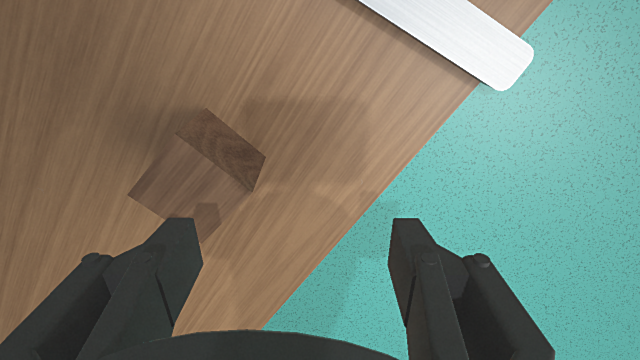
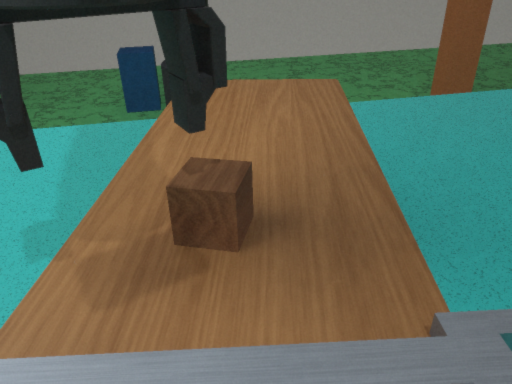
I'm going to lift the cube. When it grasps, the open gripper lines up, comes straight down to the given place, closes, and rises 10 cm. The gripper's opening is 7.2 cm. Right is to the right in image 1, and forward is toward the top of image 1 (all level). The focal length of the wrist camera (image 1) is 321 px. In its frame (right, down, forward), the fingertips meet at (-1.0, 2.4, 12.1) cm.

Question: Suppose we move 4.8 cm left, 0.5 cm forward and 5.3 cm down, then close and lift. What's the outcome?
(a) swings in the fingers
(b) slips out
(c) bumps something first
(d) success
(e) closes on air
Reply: d
